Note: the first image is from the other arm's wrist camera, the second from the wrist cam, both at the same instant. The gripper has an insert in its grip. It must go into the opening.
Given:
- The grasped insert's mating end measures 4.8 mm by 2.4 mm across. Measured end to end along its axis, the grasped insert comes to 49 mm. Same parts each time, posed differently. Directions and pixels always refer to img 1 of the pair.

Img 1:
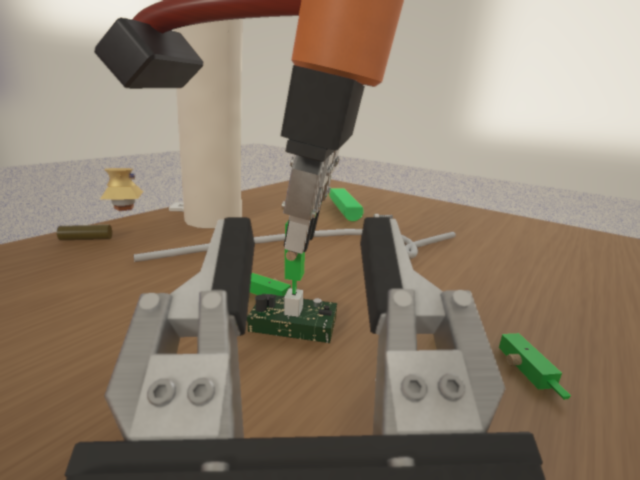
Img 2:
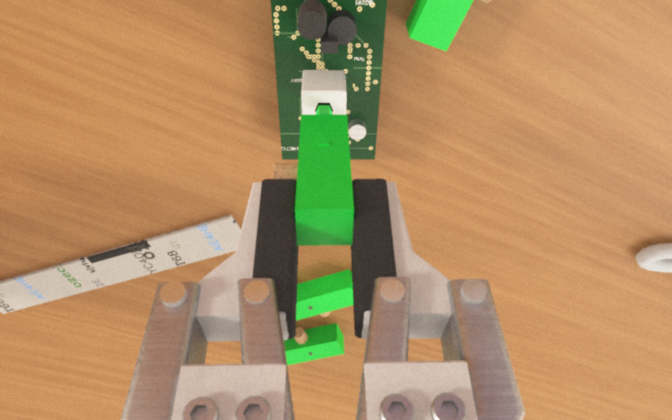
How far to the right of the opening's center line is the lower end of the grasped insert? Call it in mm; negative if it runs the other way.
0.0
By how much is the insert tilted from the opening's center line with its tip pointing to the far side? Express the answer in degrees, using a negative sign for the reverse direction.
0
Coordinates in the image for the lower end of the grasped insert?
[294, 292]
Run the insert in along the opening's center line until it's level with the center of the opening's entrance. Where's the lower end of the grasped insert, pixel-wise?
[294, 293]
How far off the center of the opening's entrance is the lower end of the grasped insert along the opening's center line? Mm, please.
0.8 mm

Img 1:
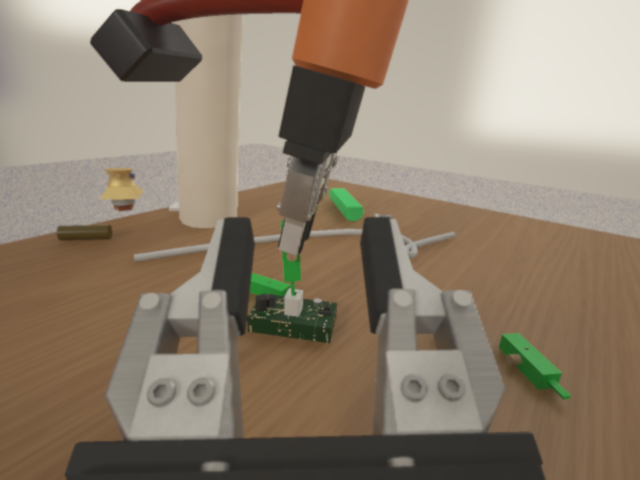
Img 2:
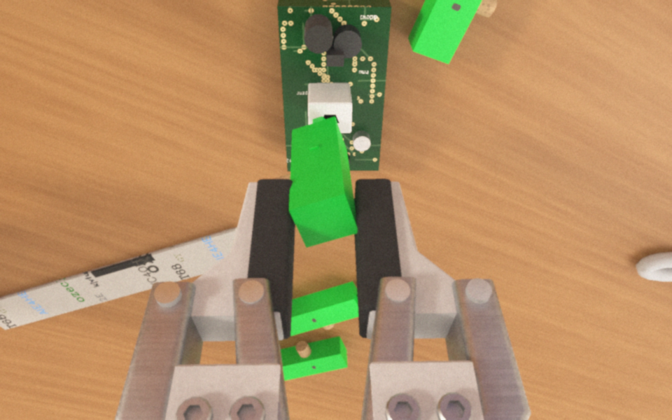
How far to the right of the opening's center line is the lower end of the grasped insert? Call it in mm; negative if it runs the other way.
-0.7
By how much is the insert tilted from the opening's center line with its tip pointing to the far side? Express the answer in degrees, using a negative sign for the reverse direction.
-2
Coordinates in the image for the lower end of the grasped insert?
[293, 294]
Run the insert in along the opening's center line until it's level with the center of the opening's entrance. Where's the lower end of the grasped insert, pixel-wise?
[293, 296]
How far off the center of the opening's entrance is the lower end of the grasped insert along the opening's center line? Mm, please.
1.1 mm

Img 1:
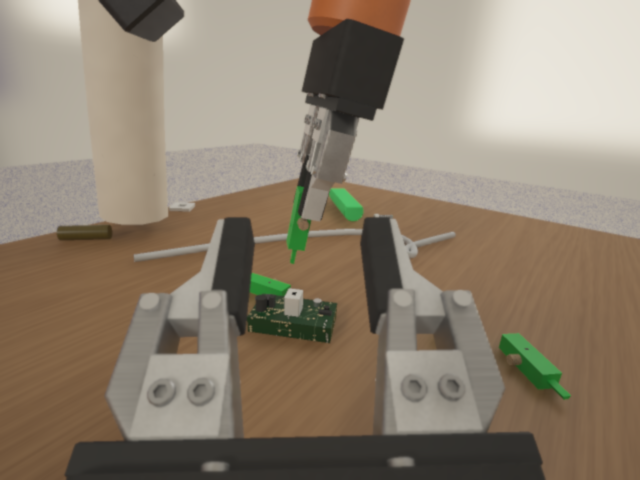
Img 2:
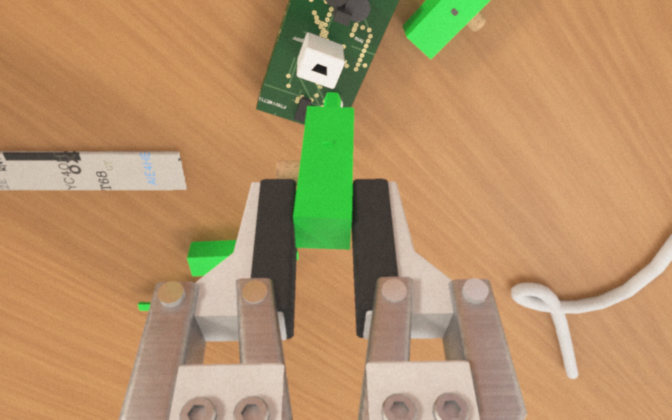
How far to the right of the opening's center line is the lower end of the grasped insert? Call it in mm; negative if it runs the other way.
-1.9
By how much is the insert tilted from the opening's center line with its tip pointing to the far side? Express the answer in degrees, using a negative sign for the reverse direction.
3
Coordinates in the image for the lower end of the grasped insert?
[291, 262]
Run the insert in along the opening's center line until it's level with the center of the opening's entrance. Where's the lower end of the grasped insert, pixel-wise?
[291, 291]
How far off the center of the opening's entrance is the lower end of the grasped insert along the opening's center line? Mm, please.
21.1 mm

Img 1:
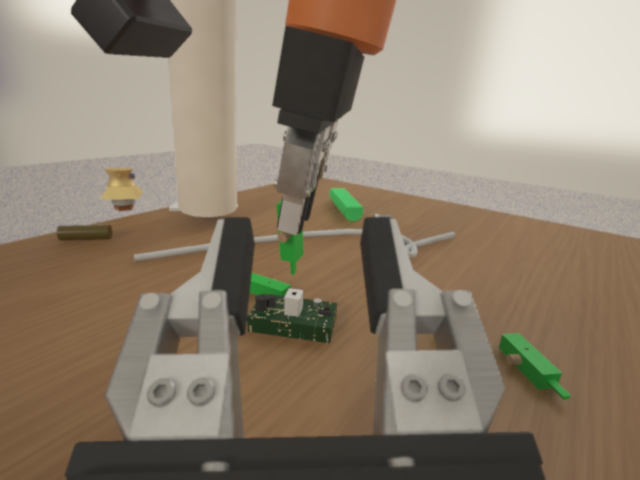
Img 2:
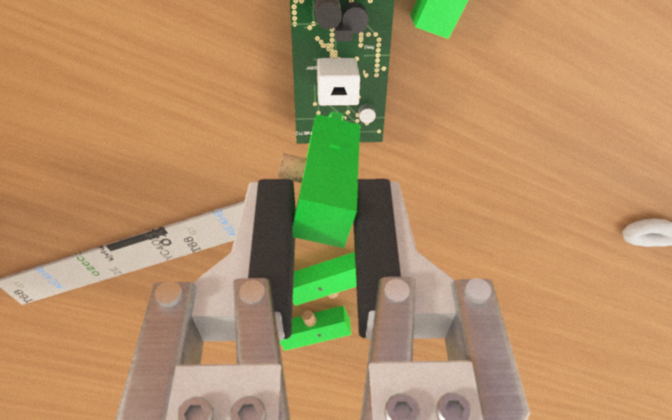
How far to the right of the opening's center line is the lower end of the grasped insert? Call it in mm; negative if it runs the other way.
-0.8
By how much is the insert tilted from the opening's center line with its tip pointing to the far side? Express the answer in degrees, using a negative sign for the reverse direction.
6
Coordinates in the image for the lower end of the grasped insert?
[293, 273]
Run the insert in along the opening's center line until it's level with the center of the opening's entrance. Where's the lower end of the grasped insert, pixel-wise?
[292, 294]
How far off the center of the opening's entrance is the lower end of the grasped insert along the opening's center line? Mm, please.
15.6 mm
